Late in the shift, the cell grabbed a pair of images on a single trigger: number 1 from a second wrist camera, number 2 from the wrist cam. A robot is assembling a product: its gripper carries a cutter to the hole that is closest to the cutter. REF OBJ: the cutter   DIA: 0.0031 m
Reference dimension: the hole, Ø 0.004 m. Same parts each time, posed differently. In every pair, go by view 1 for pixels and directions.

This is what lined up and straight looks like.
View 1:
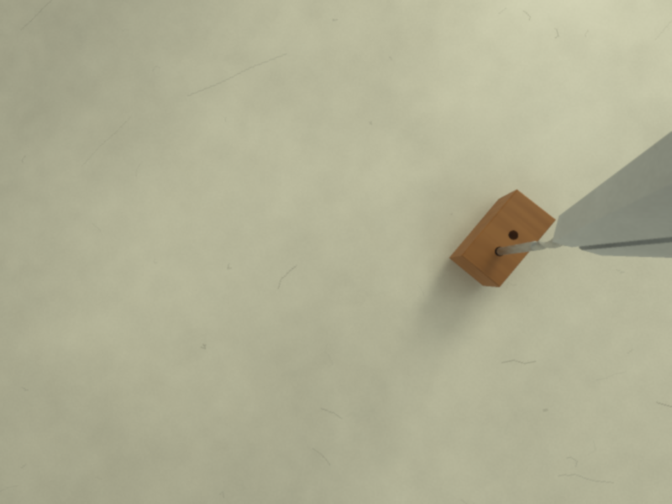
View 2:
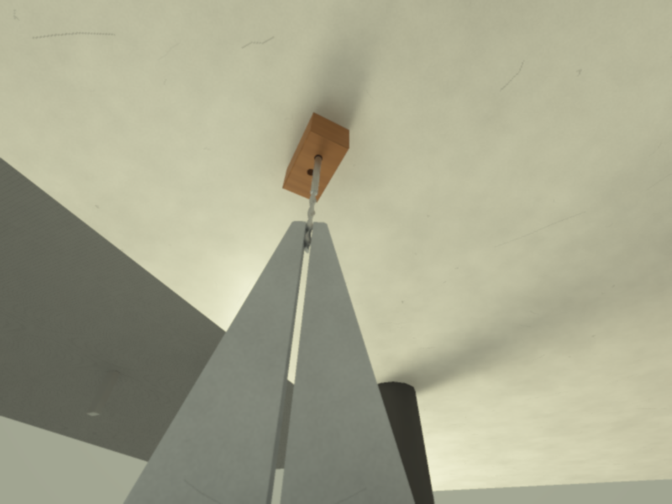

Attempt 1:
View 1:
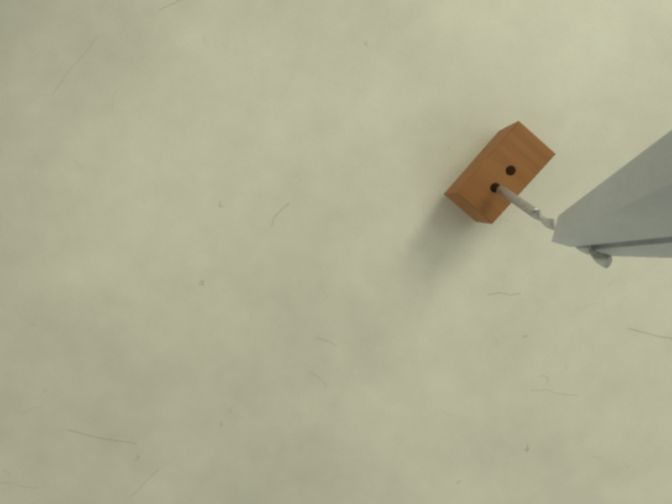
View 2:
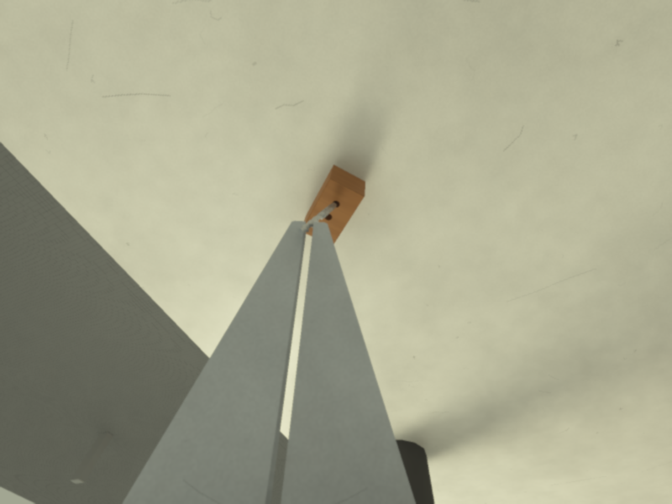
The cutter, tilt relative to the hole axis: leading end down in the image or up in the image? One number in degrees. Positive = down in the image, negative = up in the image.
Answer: -19

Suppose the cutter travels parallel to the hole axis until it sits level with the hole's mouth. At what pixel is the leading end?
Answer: (497,189)

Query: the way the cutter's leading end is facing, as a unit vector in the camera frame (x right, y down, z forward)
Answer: [0.01, -0.44, 0.90]

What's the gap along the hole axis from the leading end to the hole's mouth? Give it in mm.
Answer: 2.6 mm
